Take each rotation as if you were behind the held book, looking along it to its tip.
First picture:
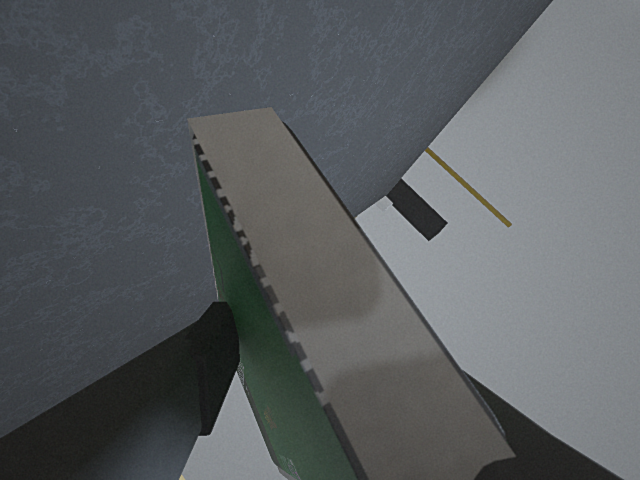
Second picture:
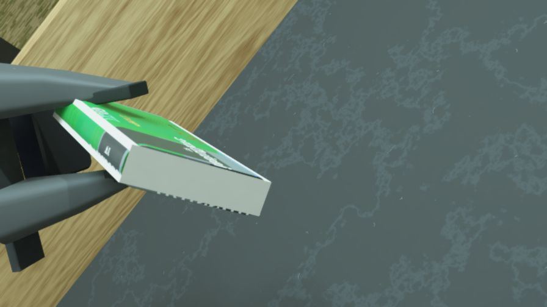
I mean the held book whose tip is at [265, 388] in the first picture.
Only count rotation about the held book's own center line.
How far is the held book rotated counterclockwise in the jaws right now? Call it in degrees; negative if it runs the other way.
29.5
